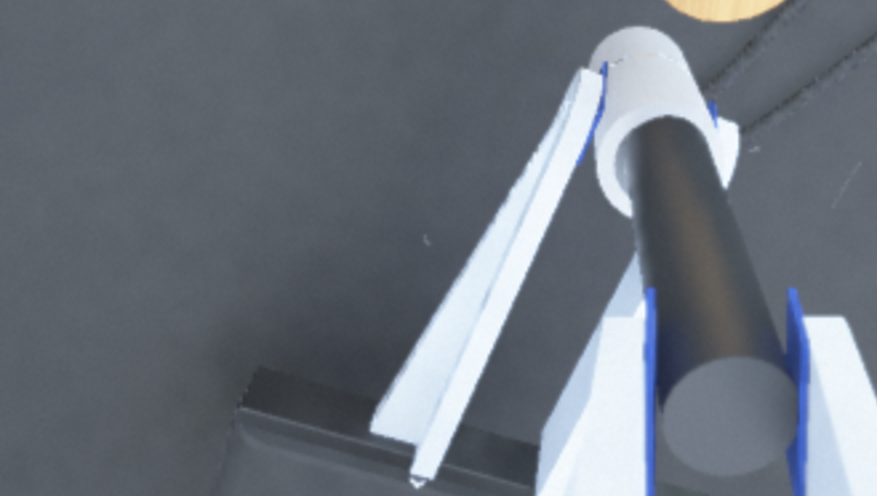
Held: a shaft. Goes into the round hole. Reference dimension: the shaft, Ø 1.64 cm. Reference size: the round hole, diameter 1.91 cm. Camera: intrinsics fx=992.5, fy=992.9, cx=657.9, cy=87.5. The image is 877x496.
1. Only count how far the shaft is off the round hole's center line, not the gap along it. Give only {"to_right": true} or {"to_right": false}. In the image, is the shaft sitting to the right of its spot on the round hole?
{"to_right": true}
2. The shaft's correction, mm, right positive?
-1 mm
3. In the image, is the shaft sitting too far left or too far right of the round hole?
Right
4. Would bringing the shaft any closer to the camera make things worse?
Yes
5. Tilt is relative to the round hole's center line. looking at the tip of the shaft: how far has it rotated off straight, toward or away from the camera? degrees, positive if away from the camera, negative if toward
-2°
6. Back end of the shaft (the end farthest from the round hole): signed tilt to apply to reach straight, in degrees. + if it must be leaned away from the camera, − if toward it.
-2°
